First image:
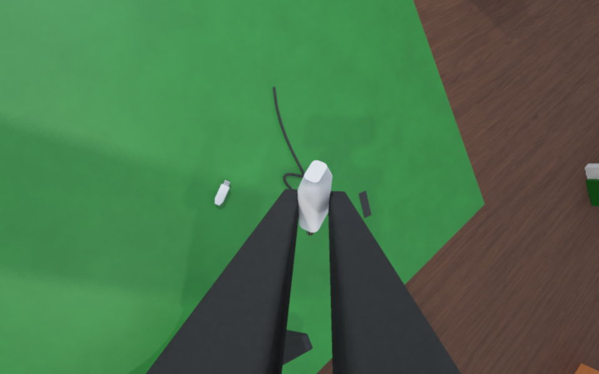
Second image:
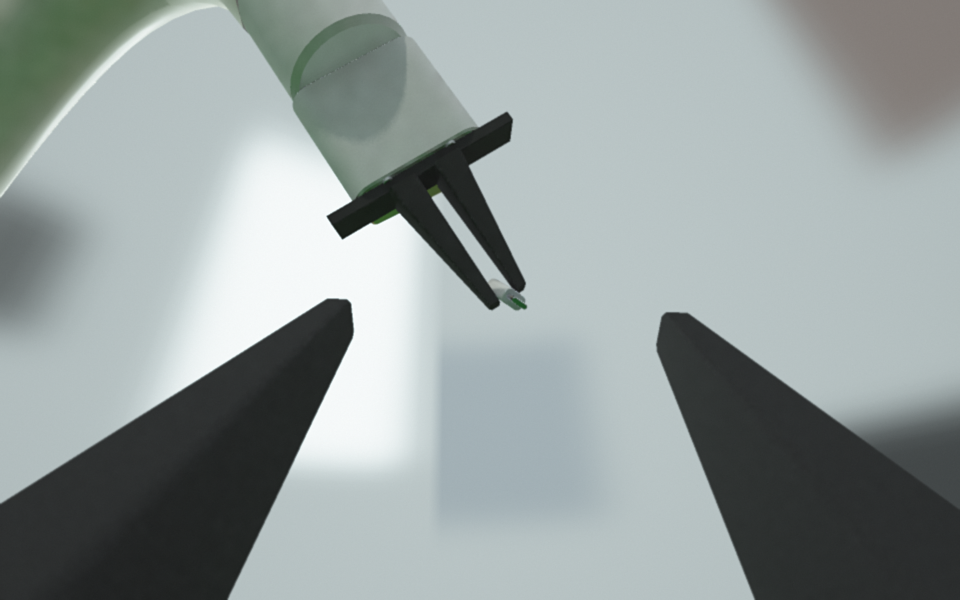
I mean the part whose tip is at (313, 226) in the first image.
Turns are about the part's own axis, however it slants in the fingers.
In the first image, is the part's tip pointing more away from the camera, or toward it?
away
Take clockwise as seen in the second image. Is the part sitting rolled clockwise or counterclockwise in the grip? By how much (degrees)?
24° counterclockwise
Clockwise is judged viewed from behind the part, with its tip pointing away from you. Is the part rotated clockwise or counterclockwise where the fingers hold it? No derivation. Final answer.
clockwise
